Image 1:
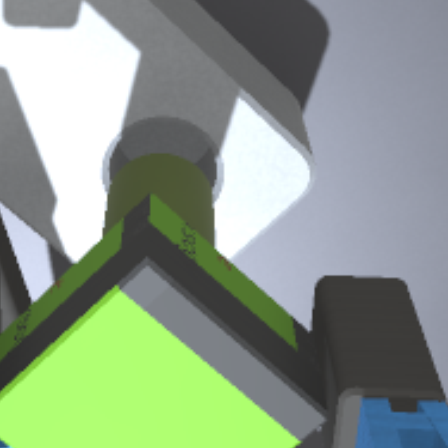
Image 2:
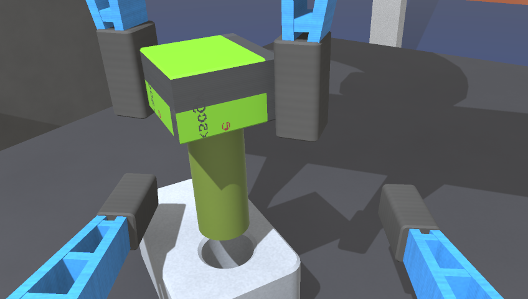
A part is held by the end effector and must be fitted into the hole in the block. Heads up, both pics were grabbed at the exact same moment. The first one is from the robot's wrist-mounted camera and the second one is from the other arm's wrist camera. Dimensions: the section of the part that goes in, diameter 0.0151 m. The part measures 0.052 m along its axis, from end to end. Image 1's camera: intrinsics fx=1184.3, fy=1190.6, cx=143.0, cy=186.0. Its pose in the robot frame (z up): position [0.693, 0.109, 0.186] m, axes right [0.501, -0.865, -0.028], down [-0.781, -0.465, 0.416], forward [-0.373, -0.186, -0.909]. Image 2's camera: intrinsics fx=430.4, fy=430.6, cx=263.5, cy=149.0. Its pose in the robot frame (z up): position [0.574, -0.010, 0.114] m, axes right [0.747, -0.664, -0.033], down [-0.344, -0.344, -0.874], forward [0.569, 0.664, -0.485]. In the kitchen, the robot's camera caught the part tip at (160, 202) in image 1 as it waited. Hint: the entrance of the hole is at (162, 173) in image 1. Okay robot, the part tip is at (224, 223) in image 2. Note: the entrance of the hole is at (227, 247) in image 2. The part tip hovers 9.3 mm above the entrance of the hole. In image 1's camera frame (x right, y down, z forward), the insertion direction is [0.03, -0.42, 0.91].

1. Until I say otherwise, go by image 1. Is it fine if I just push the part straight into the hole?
Yes. It's lined up and straight, so slide it straight in.
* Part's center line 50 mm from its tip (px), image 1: (151, 409)
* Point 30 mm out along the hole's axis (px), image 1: (159, 271)
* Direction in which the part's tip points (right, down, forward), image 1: [0.03, -0.42, 0.91]
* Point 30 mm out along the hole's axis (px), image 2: (219, 163)
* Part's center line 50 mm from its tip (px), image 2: (207, 58)
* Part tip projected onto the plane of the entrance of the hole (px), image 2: (226, 247)
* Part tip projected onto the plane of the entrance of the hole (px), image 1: (161, 175)
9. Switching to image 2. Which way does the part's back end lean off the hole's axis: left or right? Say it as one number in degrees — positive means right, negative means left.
0
